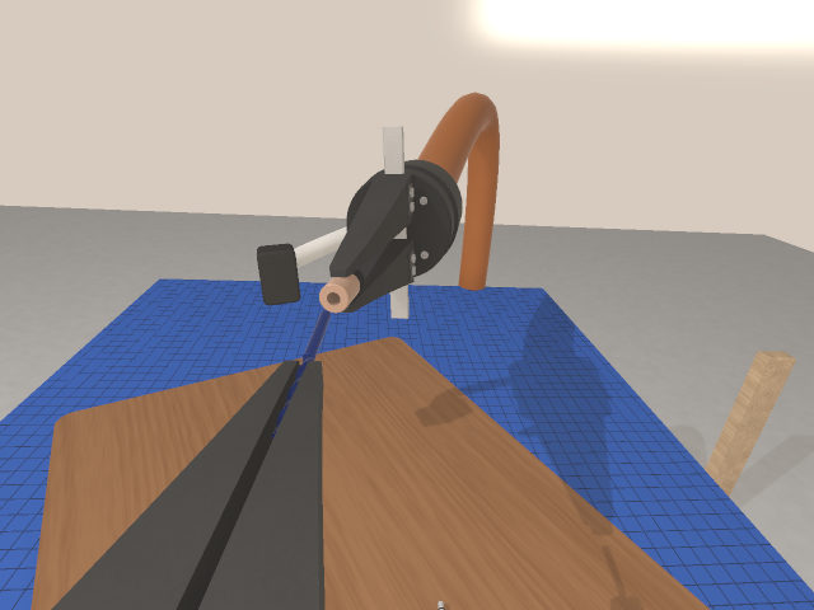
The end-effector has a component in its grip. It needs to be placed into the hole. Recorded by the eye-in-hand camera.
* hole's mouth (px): (333, 299)
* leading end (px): (326, 314)
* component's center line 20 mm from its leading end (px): (313, 345)
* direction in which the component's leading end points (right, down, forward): [0.03, -0.46, 0.89]
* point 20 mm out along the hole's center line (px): (314, 320)
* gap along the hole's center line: 9.3 mm
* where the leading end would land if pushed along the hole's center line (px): (334, 305)
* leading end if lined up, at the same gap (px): (325, 308)

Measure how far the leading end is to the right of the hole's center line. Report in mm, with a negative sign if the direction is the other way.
0.1

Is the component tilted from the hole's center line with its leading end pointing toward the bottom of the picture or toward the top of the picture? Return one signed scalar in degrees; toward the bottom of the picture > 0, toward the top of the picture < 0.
-6

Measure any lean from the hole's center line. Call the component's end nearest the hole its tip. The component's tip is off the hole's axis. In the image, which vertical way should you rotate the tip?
Down

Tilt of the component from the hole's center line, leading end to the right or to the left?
left

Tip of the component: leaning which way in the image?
Left

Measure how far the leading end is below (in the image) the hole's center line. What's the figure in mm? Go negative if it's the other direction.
2.4

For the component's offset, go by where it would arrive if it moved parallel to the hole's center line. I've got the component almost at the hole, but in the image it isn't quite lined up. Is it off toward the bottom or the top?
bottom
